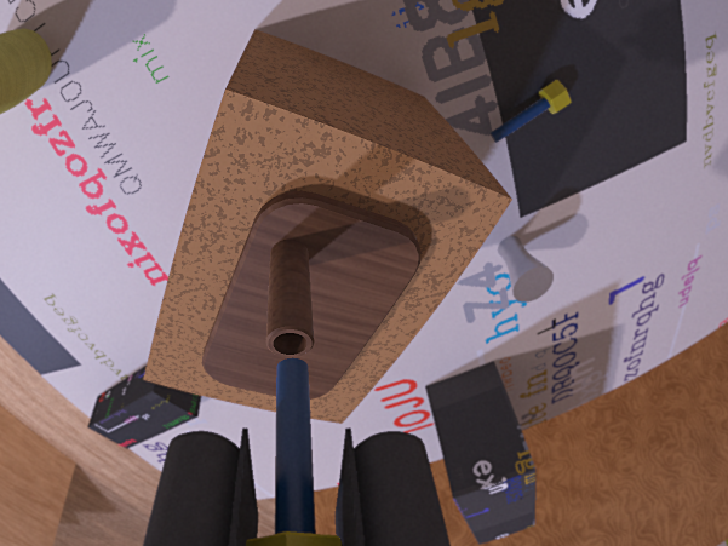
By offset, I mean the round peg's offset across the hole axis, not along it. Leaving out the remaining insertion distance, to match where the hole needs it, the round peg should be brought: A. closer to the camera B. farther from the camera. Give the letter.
B
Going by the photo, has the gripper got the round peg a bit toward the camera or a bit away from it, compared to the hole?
A bit toward the camera, 4 mm.
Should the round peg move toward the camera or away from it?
away
